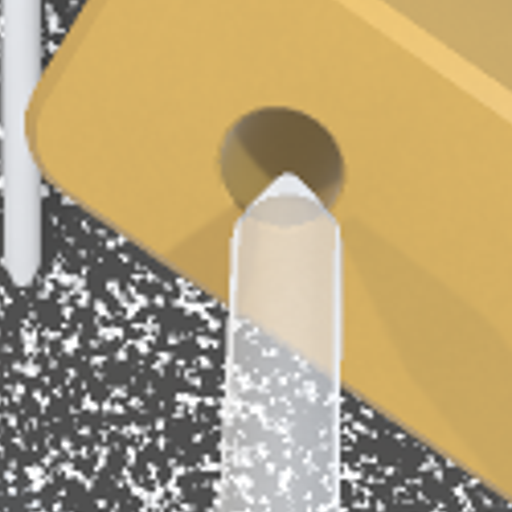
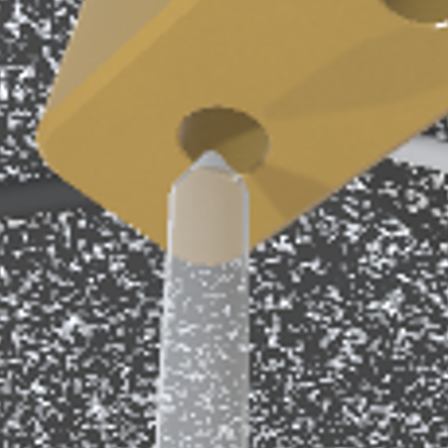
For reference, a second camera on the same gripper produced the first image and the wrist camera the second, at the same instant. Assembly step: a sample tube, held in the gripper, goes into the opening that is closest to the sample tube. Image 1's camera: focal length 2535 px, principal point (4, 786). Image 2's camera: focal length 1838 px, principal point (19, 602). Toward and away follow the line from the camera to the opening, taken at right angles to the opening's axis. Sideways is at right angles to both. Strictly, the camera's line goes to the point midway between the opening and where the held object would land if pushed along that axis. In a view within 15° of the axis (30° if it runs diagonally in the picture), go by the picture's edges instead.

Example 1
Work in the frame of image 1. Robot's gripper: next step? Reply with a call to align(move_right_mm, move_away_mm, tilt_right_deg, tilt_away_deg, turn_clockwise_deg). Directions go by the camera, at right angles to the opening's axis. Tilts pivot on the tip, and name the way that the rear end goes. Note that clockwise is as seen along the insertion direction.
align(-1.2, 1.5, -15, -2, 0)
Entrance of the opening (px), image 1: (280, 169)
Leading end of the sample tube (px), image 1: (287, 185)
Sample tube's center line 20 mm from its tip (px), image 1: (284, 337)
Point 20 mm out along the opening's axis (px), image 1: (217, 279)
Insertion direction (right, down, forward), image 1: [0.32, -0.59, 0.74]
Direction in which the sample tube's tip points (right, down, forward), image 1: [0.09, -0.73, 0.68]
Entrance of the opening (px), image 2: (224, 143)
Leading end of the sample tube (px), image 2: (210, 159)
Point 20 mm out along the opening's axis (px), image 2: (185, 275)
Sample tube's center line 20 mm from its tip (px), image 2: (206, 268)
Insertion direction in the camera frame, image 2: [0.26, -0.83, 0.49]
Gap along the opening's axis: 0.004 m
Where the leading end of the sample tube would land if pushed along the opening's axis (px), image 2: (219, 131)
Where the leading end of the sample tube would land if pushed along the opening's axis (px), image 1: (300, 162)
